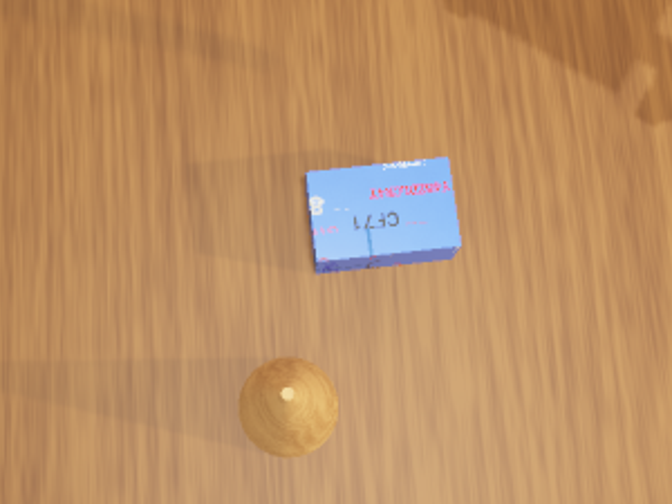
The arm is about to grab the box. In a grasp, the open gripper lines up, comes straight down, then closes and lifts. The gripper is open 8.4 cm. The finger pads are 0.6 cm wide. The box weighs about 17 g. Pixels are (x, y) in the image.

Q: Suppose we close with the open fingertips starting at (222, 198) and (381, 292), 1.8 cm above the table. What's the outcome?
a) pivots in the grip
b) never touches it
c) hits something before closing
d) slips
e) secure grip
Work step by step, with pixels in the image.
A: Way in: clear.
The fingers overlap it by 0.8 cm from their tips.
They meet a corner or a slope.
That's too steep for friction to hold.
Answer: d
